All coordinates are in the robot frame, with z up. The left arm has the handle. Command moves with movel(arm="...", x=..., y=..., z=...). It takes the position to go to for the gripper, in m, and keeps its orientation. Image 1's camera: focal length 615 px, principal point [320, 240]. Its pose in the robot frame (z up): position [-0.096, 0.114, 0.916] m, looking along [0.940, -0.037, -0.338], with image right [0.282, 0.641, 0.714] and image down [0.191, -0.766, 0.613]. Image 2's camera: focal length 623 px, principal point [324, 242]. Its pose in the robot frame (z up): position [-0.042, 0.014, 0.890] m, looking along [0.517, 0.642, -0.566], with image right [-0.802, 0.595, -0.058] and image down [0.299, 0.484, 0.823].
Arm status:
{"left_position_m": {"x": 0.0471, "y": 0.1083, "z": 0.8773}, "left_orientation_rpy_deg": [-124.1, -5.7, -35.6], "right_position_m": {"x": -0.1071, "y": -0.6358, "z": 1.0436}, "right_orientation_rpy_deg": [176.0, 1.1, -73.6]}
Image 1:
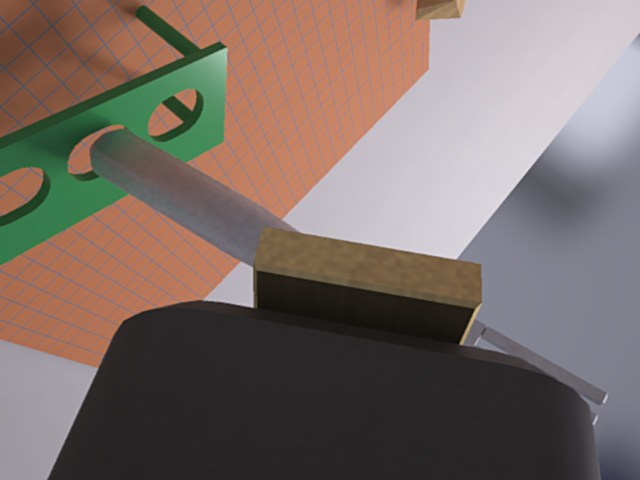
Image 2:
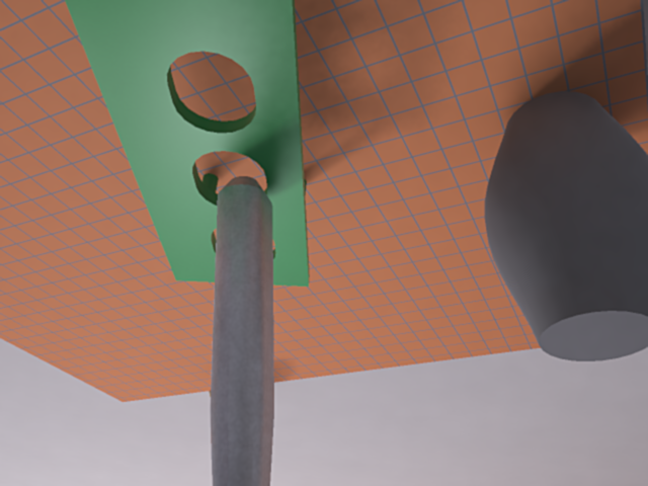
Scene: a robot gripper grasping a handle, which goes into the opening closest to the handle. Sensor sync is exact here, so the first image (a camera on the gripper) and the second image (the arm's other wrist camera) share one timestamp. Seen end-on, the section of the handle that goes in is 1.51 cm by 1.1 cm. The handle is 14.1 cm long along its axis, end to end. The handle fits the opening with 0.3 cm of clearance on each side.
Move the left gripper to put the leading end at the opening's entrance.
movel(arm="left", x=0.0500, y=0.1060, z=0.8763)
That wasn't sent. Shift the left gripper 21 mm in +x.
movel(arm="left", x=0.0681, y=0.1083, z=0.8773)
